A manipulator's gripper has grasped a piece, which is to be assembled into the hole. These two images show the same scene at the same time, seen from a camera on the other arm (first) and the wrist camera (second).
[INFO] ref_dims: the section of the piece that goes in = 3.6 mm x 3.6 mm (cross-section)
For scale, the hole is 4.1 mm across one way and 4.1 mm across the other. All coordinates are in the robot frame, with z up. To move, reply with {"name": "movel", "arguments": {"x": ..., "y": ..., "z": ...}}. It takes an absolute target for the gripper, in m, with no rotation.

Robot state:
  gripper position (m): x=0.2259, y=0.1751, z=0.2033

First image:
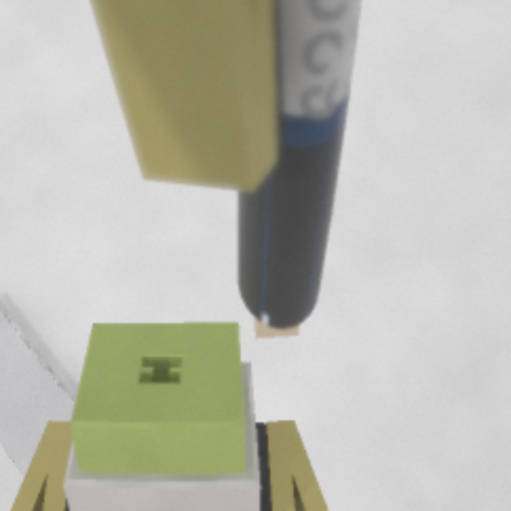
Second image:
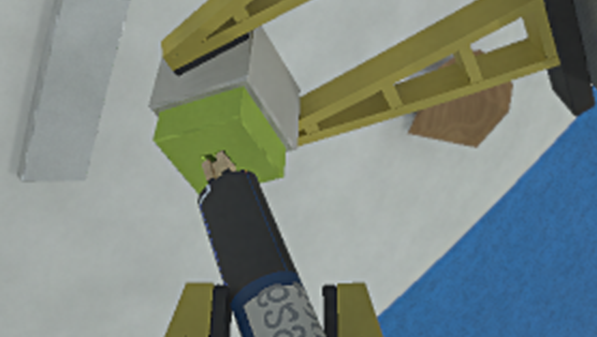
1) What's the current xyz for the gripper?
x=0.2259, y=0.1751, z=0.2033
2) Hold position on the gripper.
{"name": "movel", "arguments": {"x": 0.2259, "y": 0.1751, "z": 0.2033}}
